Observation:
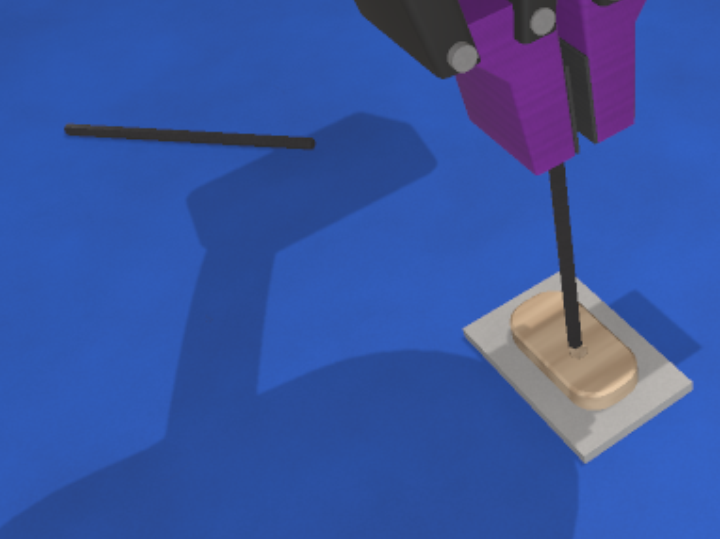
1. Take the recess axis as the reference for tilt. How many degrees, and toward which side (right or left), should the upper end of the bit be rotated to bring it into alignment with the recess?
2.1° to the left
